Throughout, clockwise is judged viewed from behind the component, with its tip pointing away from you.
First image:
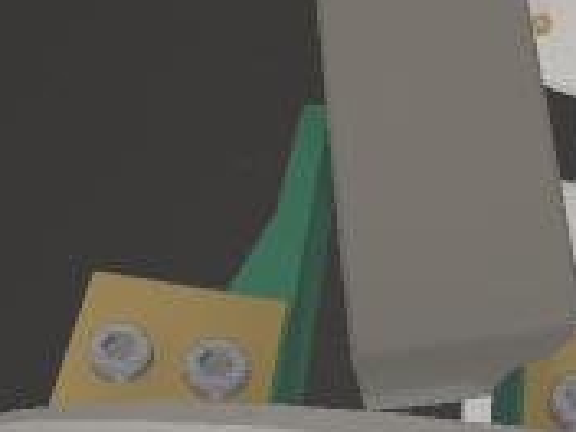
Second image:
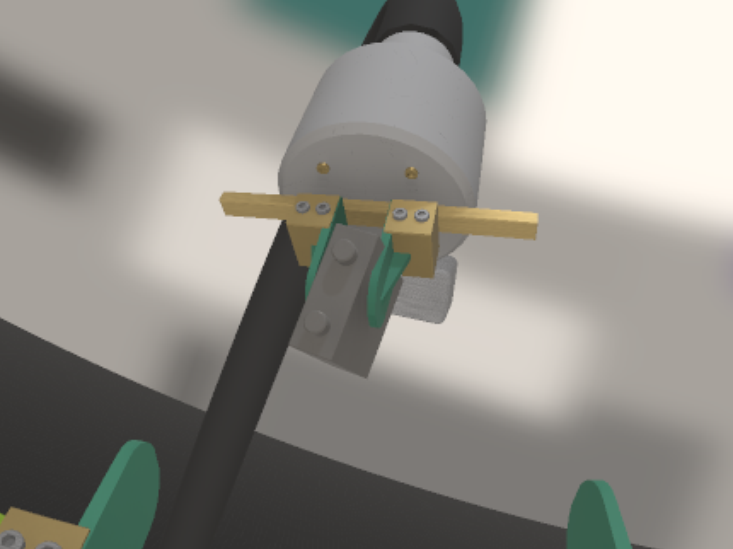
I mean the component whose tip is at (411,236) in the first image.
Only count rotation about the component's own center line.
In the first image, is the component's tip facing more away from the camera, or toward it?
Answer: away
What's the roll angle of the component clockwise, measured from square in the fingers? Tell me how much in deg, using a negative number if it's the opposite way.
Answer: -12
